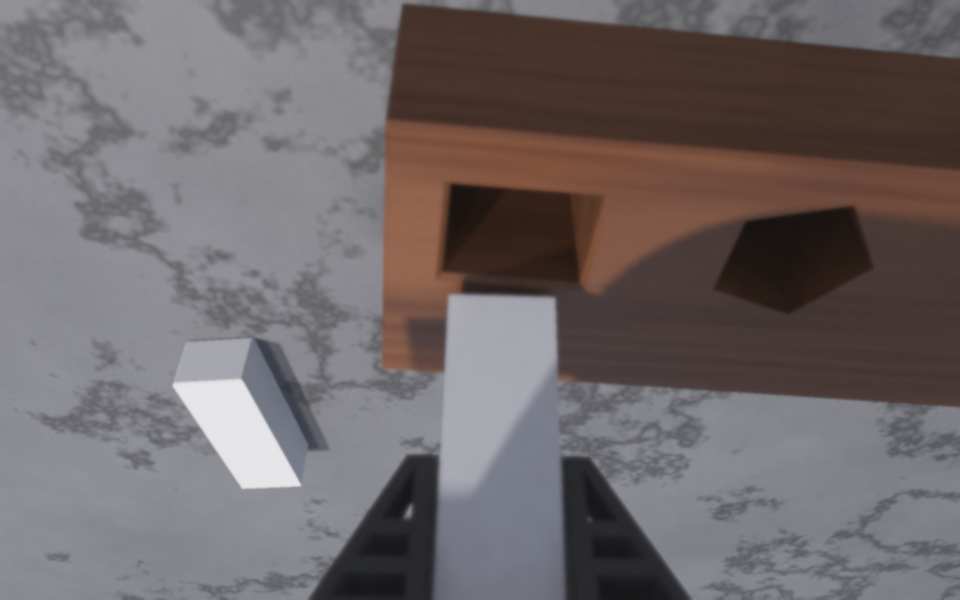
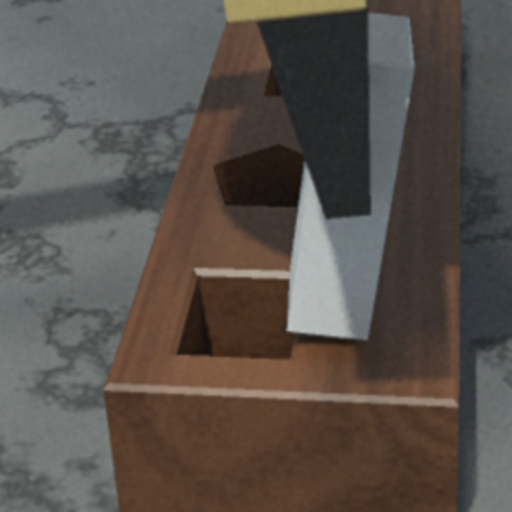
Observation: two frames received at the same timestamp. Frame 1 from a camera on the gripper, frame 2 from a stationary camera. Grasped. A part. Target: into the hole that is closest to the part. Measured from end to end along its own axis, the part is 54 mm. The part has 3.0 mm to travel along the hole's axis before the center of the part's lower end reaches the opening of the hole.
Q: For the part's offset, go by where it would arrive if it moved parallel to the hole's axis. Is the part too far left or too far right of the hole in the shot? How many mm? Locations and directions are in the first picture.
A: Left, 3.5 mm
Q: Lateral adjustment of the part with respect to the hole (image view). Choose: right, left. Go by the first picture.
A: Right
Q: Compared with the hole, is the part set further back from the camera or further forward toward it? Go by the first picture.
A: Further back
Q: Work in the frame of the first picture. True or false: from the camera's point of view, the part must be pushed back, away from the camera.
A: False
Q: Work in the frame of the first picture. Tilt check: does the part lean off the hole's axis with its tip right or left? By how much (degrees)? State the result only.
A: 1 deg right
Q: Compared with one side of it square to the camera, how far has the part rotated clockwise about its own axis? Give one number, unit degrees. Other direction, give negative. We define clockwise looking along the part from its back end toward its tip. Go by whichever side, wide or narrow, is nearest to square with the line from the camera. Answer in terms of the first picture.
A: 2
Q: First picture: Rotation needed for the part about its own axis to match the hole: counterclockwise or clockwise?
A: Clockwise
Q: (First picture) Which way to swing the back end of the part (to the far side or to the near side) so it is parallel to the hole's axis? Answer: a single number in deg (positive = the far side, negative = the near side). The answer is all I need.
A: -9
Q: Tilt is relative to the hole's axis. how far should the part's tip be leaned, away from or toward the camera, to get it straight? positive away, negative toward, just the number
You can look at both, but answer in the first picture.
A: +9°
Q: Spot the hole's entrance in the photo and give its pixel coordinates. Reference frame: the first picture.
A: (519, 240)
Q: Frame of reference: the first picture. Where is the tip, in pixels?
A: (500, 315)
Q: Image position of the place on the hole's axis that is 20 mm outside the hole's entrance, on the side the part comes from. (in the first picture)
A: (522, 336)
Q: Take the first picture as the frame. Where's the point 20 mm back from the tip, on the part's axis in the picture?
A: (499, 421)
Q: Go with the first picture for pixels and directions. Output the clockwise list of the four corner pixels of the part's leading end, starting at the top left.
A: (451, 294), (551, 297), (545, 335), (452, 332)
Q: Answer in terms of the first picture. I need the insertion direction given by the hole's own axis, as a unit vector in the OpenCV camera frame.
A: [0.01, -0.75, 0.66]
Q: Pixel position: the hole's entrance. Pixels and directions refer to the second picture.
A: (241, 311)
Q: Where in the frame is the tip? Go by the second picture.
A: (327, 305)
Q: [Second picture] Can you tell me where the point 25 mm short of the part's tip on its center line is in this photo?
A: (345, 186)
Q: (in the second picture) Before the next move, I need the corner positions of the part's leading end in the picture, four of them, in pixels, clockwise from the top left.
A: (292, 273), (362, 281), (364, 339), (289, 331)
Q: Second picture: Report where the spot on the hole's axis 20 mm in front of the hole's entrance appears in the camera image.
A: (235, 218)
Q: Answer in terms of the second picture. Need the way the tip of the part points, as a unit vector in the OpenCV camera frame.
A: [-0.09, 0.86, 0.50]
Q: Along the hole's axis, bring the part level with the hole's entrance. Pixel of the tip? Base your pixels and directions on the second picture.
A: (327, 319)
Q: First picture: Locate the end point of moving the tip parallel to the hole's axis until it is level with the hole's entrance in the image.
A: (500, 302)
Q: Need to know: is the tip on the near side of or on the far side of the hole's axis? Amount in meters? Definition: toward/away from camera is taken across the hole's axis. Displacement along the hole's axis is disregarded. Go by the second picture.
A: 0.0035 m to the near side
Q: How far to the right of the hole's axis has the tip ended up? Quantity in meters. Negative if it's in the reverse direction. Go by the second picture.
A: 0.0154
